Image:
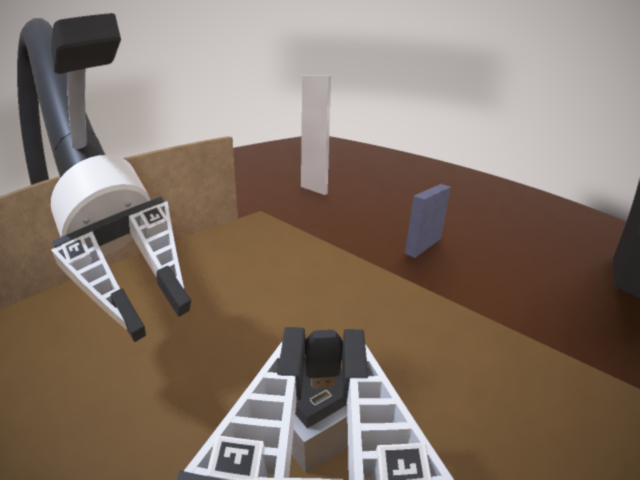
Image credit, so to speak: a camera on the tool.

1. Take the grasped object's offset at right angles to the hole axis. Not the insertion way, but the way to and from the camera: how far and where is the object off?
7.8 mm too close to the camera
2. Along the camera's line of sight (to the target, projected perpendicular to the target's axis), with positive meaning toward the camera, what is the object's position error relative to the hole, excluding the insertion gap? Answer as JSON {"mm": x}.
{"mm": 7.8}
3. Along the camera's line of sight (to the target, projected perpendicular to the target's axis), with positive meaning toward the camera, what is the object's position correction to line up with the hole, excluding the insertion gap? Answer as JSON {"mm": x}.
{"mm": -7.8}
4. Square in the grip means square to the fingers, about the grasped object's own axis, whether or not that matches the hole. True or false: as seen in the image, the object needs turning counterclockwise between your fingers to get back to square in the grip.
False
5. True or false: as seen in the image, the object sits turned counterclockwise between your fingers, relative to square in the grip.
True
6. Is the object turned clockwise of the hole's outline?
Yes.
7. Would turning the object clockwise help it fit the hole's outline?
No.
